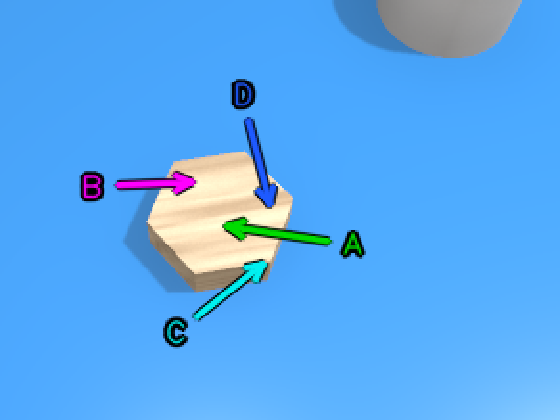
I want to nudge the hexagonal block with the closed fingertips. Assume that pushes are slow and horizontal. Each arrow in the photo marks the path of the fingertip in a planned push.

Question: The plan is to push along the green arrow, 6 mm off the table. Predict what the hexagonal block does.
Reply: It slides along with almost no turn.
